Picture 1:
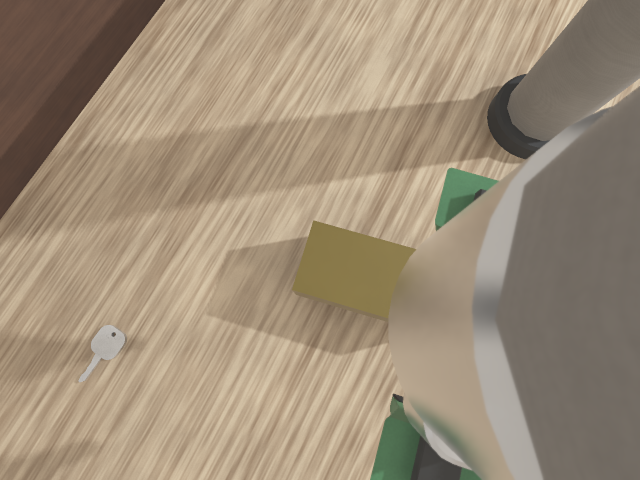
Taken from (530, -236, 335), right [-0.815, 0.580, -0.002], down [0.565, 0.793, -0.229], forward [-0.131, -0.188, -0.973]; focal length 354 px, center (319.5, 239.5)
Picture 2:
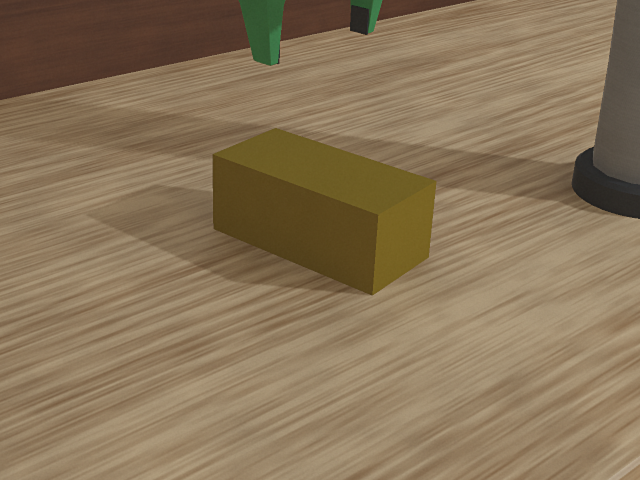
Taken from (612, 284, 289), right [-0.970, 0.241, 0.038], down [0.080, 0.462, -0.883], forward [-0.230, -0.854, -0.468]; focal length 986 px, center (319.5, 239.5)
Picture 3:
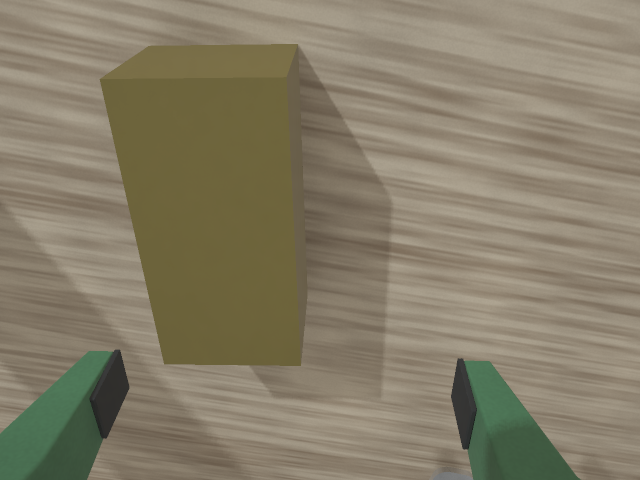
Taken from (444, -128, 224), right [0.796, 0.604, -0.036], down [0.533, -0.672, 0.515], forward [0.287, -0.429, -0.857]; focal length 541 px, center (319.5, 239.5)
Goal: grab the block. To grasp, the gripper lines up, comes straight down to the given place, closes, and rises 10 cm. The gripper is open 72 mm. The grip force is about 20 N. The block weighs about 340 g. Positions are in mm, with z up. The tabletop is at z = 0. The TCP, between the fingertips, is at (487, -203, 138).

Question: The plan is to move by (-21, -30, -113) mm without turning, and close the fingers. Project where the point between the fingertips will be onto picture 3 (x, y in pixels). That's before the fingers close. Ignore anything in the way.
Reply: (227, 190)

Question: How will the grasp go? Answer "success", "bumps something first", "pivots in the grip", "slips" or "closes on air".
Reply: success

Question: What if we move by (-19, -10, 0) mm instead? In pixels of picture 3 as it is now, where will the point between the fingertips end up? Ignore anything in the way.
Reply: (191, 358)

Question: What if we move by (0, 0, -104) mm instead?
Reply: (311, 176)

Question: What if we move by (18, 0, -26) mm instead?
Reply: (350, 334)

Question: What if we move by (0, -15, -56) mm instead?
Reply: (276, 271)
